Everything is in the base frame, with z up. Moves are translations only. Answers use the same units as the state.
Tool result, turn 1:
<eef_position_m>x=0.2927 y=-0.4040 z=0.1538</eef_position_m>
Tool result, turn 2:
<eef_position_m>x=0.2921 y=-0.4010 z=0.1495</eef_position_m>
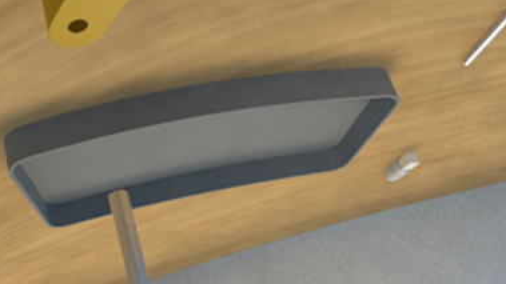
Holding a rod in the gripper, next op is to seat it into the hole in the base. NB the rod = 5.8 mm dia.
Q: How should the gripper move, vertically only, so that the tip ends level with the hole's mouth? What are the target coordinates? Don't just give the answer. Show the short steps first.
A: Now at x=0.2921 y=-0.4010 z=0.1495
Move by x=0.0000 y=0.0000 z=-0.0687
x: 0.2921 + 0.0000 = 0.2921
y: -0.4010 + 0.0000 = -0.4010
z: 0.1495 - 0.0687 = 0.0808
Answer: x=0.2921 y=-0.4010 z=0.0808

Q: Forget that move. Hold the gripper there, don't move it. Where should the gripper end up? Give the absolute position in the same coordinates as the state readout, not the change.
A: x=0.2921 y=-0.4010 z=0.1495
